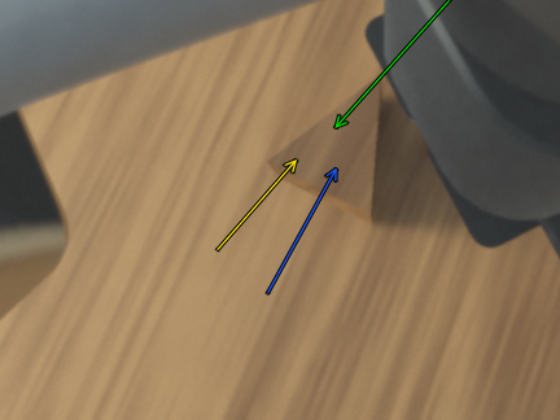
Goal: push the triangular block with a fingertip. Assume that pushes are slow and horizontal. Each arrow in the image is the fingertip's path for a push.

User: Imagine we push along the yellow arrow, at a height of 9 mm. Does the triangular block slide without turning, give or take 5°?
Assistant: No
